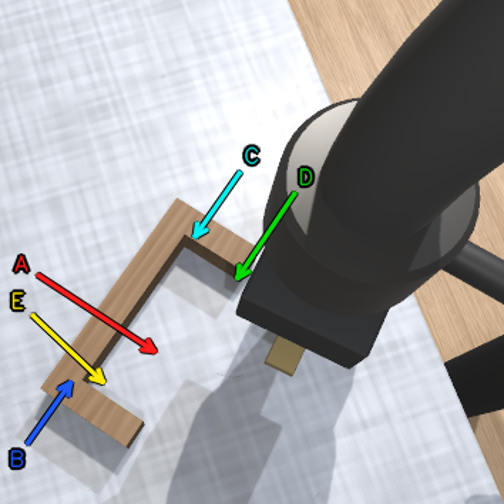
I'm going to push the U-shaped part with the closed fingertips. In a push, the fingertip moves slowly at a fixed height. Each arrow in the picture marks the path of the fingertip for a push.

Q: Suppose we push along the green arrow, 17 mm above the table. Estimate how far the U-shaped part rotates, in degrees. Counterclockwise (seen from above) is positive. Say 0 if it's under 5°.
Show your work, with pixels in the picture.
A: The push goes from (294, 193) to (237, 277).
In the picture, it goes mostly down.
The center of mass is at (139, 312).
The push's line passes right of the center of mass.
Pushing down, right of the center of mass, turns it clockwise.
Answer: -10
